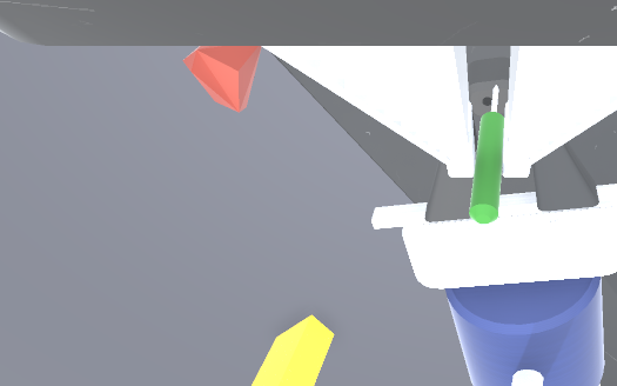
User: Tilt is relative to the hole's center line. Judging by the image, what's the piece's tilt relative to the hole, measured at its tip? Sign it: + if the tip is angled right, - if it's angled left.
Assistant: 3°
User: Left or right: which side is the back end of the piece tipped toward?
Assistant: Left
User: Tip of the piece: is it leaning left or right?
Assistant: Right.
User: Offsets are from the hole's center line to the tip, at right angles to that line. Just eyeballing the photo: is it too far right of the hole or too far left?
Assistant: It's too far right.
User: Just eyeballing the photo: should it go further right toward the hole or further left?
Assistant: It should go further left.
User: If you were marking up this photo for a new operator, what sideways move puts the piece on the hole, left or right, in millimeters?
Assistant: Left, 3.1 mm
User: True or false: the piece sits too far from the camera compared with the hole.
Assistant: False
